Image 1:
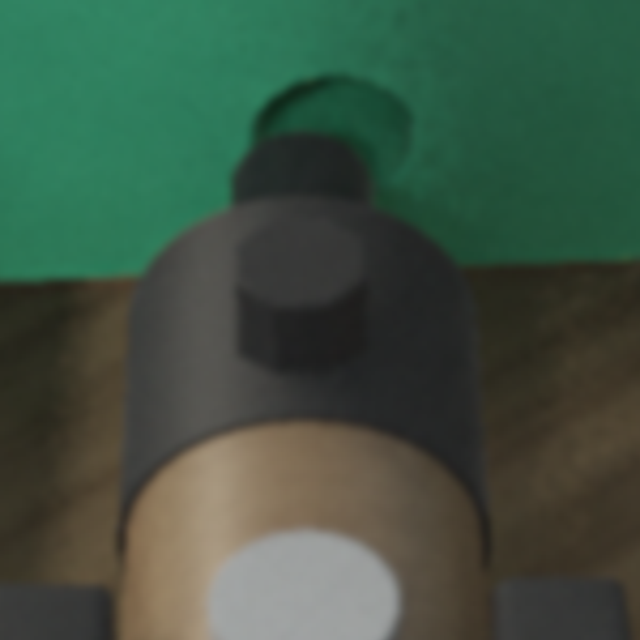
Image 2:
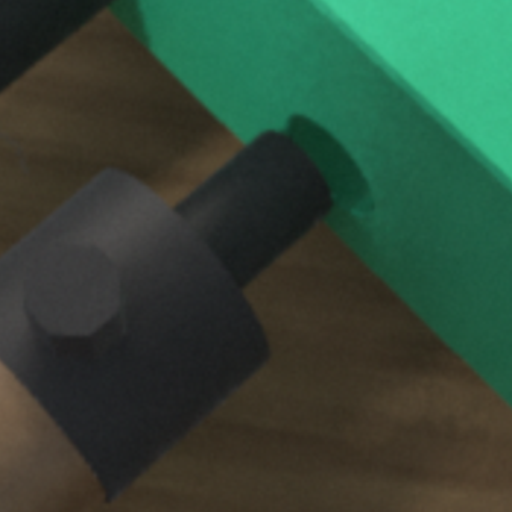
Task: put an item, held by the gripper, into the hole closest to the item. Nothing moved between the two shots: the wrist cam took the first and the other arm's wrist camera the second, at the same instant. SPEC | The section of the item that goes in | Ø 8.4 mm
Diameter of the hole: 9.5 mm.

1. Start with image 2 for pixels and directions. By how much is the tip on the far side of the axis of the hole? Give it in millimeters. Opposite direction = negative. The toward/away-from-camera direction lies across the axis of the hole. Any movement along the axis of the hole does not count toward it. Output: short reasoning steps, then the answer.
Image 2: tip at (298,170), hole at (329,166)
Image 1: tip at (301,182), hole at (333,141)
Let g be the gap along the axis, d the offset away from image 2's camera, and s the offset downward in image 2
s ≈ -1.3 mm
In image 2 it looks 2.1 mm out along the axis: 0.94 g + 0.35 d = 2.1
In image 1 it looks 2.4 mm out along the axis: 0.65 g + 0.73 d + 0.21 s = 2.4
Solving: g = 1.3 mm, d = 2.5 mm
So: 2.5
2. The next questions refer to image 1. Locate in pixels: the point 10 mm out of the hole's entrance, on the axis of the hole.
(335,256)
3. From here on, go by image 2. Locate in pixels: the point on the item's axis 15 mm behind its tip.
(159,290)
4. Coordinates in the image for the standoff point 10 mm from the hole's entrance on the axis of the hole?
(236,246)
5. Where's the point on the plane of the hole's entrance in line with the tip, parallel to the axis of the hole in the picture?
(310,160)
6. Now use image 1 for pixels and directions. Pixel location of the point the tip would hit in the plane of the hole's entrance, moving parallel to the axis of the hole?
(301,168)
